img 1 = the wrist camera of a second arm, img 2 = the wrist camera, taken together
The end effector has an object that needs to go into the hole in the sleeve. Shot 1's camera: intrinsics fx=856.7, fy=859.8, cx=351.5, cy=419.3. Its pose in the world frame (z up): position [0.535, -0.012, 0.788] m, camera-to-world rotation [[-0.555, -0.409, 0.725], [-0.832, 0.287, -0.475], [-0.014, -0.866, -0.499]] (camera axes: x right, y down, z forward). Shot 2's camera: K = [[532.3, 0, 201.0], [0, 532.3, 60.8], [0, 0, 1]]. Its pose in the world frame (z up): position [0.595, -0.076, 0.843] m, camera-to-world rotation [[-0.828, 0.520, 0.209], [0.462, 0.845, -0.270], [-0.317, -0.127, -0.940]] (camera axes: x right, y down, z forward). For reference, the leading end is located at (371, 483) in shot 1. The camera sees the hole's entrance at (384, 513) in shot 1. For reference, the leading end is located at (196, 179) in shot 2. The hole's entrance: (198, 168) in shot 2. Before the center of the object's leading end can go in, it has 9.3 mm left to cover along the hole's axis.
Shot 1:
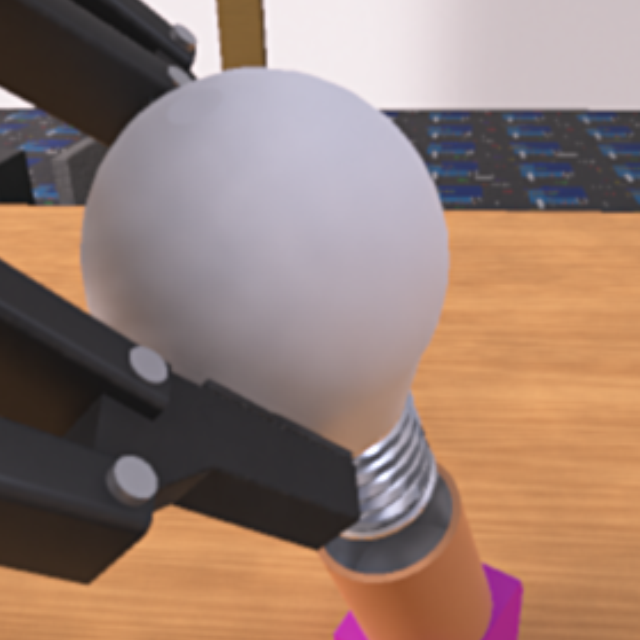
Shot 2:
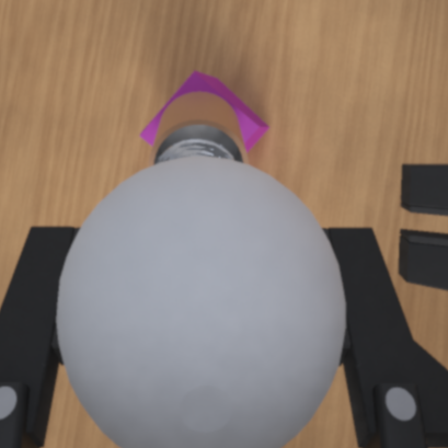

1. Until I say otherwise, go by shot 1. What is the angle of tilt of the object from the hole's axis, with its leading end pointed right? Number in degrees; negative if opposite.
1
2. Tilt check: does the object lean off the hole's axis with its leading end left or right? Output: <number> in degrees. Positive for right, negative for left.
1
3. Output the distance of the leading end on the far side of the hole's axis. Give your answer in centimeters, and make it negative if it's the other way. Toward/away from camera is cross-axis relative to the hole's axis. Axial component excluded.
0.07
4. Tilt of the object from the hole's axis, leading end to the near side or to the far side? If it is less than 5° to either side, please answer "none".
none
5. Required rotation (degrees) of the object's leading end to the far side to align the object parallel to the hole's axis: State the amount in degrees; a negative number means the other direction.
-1
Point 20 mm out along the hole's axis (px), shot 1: (357, 452)
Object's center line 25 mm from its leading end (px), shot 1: (333, 401)
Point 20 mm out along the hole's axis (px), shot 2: (198, 194)
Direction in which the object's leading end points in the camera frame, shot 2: [-0.03, -0.16, 0.99]
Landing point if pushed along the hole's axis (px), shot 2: (196, 168)
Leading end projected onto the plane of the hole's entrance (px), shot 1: (383, 510)
